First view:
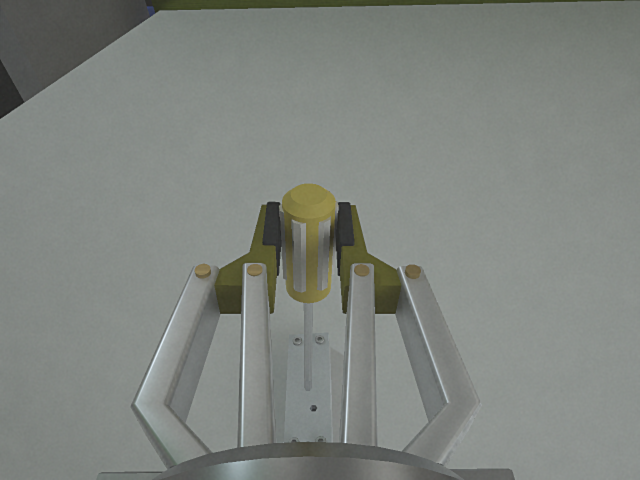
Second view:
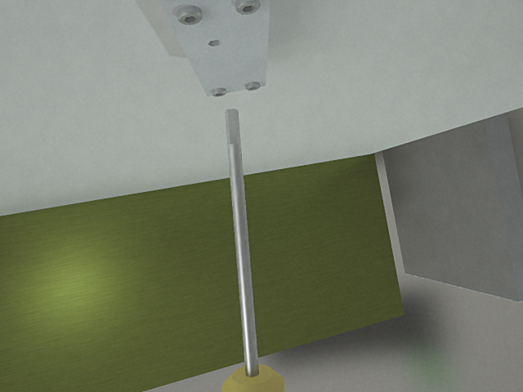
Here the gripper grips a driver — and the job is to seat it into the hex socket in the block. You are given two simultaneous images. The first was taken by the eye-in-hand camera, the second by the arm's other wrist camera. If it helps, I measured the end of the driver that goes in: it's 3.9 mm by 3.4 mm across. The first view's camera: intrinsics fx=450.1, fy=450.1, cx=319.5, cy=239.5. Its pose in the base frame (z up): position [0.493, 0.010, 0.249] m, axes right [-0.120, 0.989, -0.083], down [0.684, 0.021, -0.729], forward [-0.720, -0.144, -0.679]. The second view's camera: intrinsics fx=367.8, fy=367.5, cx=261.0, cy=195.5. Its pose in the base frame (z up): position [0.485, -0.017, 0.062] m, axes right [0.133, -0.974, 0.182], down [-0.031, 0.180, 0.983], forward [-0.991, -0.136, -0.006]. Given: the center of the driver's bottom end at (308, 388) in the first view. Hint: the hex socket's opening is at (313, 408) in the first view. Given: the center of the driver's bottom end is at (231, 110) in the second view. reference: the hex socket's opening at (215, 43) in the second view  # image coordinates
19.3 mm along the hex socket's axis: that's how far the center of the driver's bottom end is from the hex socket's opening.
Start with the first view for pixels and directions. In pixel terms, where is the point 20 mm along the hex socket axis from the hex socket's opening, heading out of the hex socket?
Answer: (309, 389)
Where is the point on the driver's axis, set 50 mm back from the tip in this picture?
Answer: (308, 329)
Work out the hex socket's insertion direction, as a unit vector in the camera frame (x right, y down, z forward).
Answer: [0.08, 0.73, 0.68]
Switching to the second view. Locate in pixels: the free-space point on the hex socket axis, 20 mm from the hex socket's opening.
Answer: (227, 112)
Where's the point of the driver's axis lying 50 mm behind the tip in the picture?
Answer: (245, 282)
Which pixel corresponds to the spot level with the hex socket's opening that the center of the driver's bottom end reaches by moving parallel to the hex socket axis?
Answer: (219, 44)
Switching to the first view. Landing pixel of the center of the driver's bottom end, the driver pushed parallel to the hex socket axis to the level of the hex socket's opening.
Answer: (311, 406)
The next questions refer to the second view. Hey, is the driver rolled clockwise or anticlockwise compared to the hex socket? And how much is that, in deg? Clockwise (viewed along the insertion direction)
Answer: Hard to tell from this view: probably between 22 degrees clockwise and 13 degrees anticlockwise. I'd look again from closer, or from another side.
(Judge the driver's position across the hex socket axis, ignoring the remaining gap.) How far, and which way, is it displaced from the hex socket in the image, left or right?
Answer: 1.1 mm right
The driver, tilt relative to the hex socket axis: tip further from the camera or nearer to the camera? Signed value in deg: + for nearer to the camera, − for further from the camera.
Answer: 1
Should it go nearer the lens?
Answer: Yes
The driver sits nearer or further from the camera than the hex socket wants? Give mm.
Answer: Further, 1.3 mm.
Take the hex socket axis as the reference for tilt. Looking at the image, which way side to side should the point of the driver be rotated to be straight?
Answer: Left
